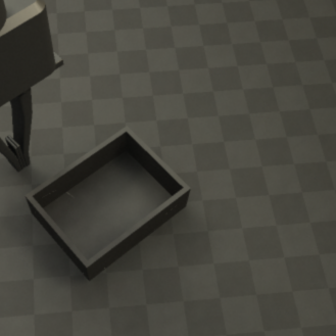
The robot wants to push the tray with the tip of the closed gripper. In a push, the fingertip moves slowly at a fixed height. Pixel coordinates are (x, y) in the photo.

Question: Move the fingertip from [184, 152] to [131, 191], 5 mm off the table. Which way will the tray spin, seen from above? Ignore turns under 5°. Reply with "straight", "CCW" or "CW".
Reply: straight
